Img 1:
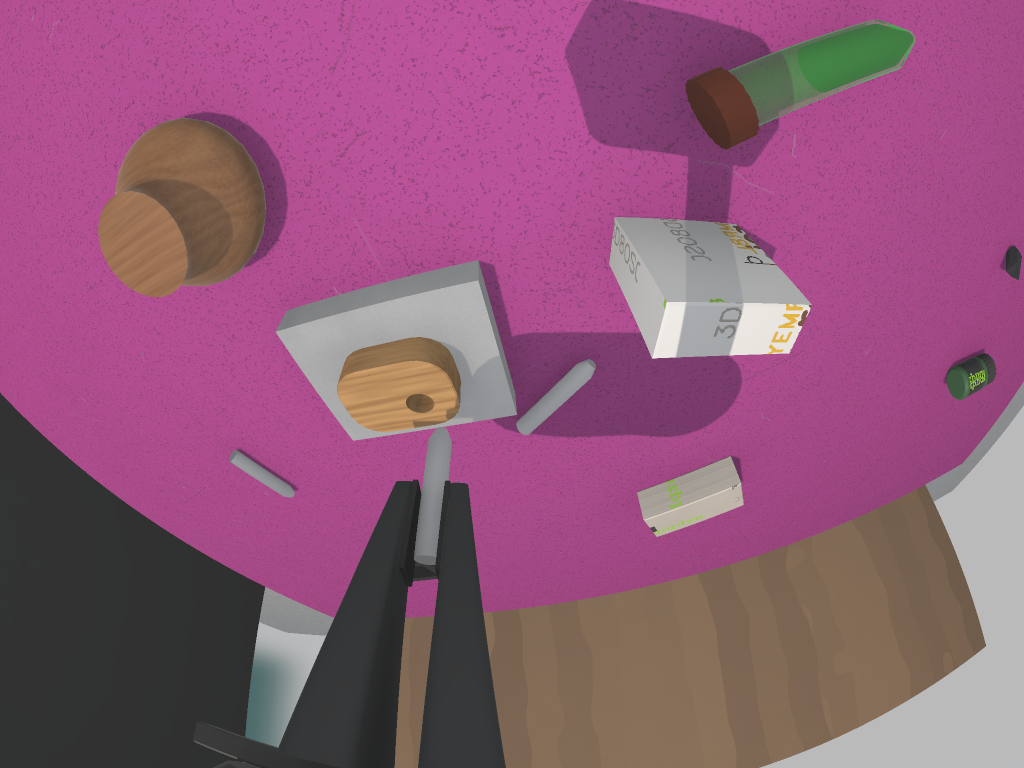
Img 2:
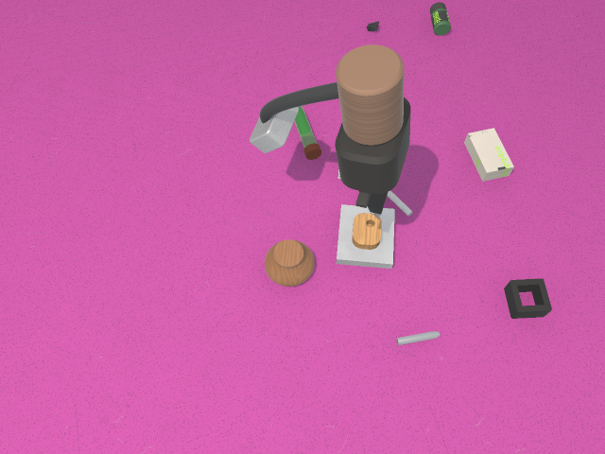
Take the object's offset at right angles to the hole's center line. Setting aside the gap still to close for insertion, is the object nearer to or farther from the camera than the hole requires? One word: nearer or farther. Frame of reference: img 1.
farther
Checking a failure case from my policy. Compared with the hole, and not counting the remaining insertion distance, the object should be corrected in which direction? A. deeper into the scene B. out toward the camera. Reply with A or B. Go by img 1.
B
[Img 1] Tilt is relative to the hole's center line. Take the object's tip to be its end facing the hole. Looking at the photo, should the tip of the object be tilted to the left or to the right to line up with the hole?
To the left.
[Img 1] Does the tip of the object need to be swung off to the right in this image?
No.
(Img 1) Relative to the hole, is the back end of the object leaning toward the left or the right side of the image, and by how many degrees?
Toward the left side, 3 degrees
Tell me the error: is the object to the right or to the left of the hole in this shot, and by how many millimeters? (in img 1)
To the right, 8.1 millimeters
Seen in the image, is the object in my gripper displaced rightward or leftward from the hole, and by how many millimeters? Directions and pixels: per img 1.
Rightward, 8.1 mm
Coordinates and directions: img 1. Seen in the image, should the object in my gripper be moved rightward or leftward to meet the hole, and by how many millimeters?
Leftward, 8.1 mm
